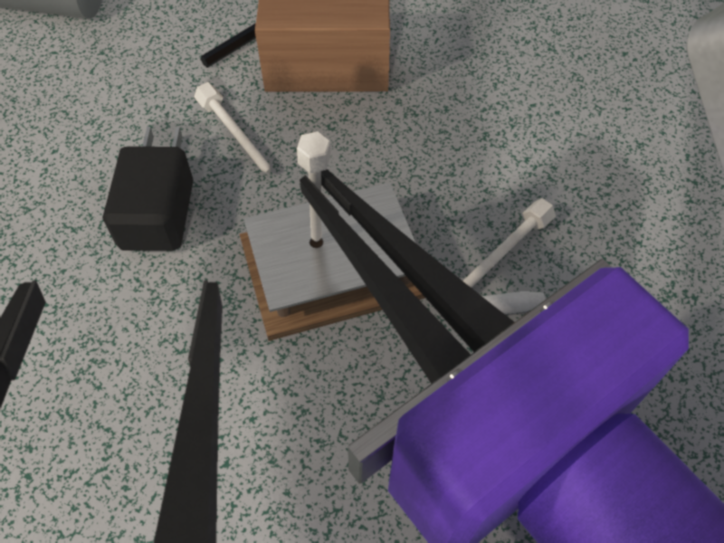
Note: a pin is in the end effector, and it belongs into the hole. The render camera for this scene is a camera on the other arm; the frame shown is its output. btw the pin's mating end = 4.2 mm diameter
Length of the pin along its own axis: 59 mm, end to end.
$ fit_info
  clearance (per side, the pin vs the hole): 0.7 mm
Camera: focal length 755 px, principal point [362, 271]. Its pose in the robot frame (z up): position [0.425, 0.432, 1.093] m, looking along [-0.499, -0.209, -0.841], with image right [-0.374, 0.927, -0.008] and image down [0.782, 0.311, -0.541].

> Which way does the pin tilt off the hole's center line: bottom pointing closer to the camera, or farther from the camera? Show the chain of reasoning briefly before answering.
If it were straight, the pin would be seen about 35° from end-on
It's seen about 31° from end-on
Its upper end leans 35 - 31 = 4° closer to the camera, so its bottom points farther from the camera
Answer: Farther
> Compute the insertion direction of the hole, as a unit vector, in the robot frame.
[0.00, 0.00, -1.00]
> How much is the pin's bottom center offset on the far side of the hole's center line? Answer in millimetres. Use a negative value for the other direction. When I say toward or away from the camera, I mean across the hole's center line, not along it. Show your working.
Bottom at [316, 238], hole at [316, 242]
Gap along the axis ≈ 1.2 mm
Pushed straight in, it lands at [316, 240]
Its miss has a component of 1.5 px farther from the camera
Scale that way ≈ 2.12 px/mm
Offset = 1.5 / 2.12 = 0.7 mm
Answer: 0.7
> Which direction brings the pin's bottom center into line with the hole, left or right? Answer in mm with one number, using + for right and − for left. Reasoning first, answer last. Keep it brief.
Bottom at [316, 238], hole at [316, 242]
Gap along the axis ≈ 1.2 mm
Pushed straight in, it lands at [316, 240]
Its miss has a component of 0.5 px right
Scale that way ≈ 2.6 px/mm
Offset = 0.5 / 2.6 = 0.2 mm
Answer: -0.2
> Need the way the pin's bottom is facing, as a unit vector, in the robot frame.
[-0.06, -0.07, -1.00]
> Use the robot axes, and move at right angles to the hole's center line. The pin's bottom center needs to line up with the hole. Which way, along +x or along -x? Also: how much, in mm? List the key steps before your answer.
Move right ≈ -0.2 mm, along [-0.48, 0.88, 0.00]
Move farther from the camera ≈ -0.7 mm, along [-0.88, -0.48, 0.00]
x: -0.2 × -0.48 + -0.7 × -0.88 = 0.7 mm
Answer: 0.7 mm +x
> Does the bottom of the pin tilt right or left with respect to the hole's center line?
Left
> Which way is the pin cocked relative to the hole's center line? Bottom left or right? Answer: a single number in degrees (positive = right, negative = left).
-2
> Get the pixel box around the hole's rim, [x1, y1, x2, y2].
[309, 236, 323, 248]
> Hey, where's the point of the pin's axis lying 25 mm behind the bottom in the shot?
[315, 203]
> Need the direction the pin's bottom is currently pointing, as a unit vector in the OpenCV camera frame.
[-0.04, 0.47, 0.88]
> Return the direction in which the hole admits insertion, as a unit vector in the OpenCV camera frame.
[0.01, 0.54, 0.84]
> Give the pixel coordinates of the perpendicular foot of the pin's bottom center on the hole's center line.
[316, 240]
